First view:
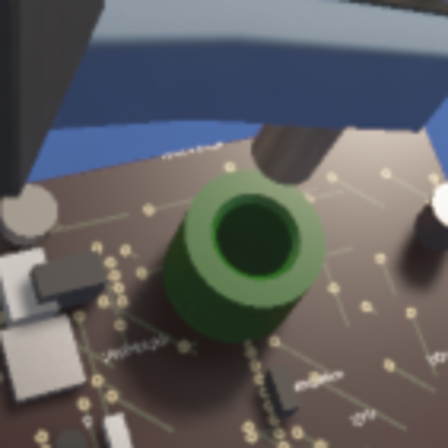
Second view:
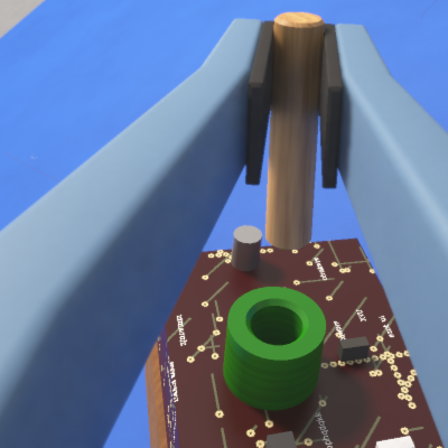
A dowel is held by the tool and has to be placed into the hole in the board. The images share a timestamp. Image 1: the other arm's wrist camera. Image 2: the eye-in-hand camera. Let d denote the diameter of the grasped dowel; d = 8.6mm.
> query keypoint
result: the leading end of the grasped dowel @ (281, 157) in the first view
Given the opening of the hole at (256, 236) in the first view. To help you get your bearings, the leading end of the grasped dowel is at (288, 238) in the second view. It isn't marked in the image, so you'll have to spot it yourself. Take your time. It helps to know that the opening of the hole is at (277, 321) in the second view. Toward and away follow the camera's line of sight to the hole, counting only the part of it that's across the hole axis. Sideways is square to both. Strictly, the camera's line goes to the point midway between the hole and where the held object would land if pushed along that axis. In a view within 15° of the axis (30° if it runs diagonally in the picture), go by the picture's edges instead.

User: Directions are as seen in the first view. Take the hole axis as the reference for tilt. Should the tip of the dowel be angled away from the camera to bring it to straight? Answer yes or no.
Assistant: yes

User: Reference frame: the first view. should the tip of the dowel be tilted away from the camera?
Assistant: yes

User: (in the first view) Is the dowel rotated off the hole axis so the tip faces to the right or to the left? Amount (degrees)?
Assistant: Left, 2°

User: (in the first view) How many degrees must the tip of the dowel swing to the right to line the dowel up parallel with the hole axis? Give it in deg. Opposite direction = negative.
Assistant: 2

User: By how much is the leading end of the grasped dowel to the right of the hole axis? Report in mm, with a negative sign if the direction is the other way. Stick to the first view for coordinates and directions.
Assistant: -2.7

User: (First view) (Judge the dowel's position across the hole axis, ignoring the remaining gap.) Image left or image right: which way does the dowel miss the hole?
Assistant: Image left

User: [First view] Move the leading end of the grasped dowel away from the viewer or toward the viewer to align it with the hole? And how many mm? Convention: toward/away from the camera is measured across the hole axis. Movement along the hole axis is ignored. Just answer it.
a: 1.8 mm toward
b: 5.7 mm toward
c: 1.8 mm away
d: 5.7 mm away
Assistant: c

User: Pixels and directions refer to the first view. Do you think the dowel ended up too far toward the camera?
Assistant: Yes
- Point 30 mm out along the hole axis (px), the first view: (325, 129)
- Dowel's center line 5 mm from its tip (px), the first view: (296, 136)
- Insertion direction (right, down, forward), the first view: [-0.34, 0.62, 0.71]
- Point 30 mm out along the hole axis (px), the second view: (292, 193)
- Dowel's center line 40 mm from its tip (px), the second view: (298, 32)
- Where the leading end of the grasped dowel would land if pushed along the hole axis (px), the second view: (276, 333)
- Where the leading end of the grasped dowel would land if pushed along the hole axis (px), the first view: (233, 235)

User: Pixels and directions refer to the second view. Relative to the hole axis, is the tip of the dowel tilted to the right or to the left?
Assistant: Right

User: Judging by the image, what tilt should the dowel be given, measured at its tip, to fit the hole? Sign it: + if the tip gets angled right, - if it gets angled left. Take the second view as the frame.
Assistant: -4°
